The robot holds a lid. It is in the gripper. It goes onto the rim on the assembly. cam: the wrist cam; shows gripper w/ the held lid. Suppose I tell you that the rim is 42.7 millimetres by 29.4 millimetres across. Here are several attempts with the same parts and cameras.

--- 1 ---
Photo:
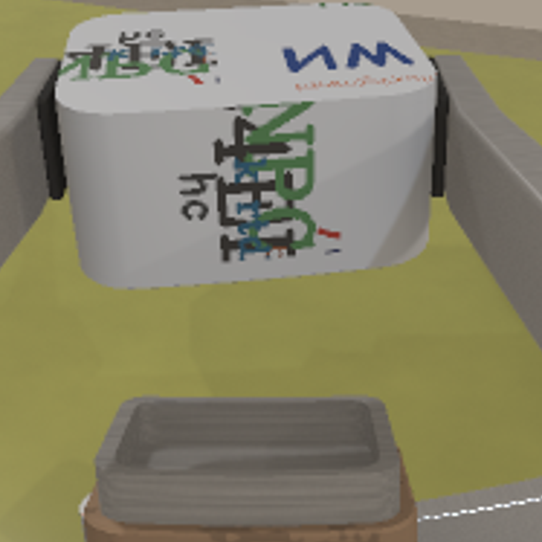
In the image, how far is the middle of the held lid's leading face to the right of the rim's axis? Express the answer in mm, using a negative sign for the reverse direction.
1
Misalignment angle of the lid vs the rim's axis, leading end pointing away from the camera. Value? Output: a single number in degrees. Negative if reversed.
21.6
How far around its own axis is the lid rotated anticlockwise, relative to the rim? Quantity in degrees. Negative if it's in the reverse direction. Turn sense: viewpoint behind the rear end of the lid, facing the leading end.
7.7
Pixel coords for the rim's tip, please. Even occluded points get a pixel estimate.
(248, 433)
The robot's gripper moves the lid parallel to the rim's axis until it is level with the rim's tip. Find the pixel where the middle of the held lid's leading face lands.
(255, 417)
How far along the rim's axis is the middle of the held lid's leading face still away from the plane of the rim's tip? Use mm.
34 mm

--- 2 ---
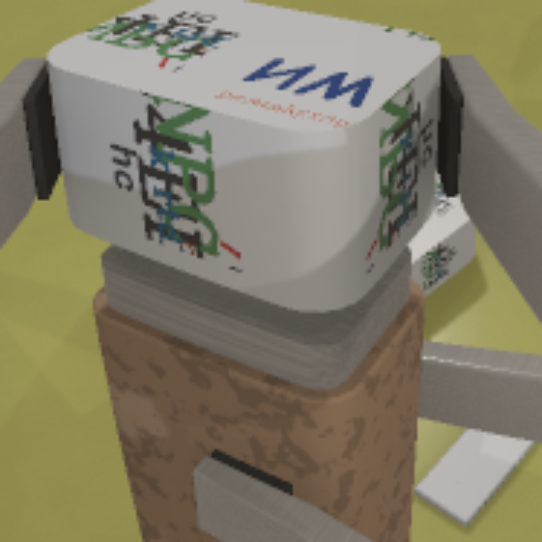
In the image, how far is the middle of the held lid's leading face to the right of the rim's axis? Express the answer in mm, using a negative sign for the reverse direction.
0
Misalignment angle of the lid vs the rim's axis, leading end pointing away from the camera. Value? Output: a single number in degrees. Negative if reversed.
-0.2
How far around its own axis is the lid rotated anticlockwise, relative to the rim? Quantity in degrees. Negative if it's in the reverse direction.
0.0
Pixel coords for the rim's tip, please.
(255, 256)
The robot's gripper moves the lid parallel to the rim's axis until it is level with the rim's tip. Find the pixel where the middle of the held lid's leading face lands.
(252, 258)
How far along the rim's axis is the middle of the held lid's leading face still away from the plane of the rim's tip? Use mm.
9 mm
